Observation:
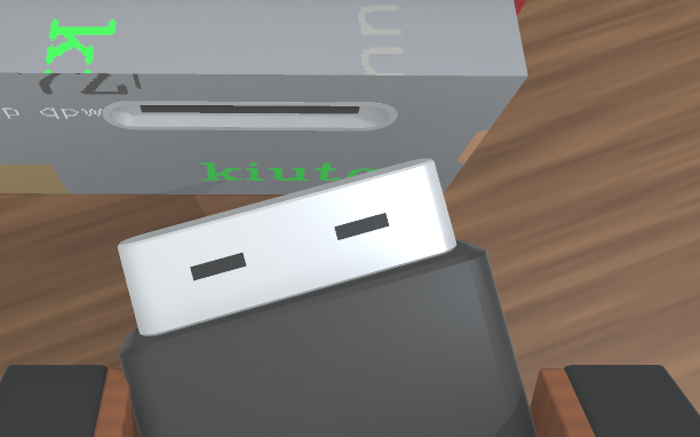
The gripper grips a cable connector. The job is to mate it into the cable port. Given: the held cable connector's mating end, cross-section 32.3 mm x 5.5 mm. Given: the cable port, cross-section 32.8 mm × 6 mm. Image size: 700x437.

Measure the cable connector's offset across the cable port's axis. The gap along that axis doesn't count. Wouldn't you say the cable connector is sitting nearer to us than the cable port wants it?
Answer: Yes
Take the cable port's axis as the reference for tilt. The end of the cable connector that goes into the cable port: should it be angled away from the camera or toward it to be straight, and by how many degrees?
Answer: Away from the camera, 25°
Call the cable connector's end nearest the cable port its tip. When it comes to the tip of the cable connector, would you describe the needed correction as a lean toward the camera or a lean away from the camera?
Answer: Away
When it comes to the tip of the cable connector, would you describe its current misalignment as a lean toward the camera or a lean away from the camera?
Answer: Toward
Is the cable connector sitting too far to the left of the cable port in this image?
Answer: No
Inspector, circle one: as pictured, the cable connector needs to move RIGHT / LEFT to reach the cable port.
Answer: Left
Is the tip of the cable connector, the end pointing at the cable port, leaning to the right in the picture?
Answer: No
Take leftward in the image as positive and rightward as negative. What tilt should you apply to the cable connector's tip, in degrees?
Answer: -15°
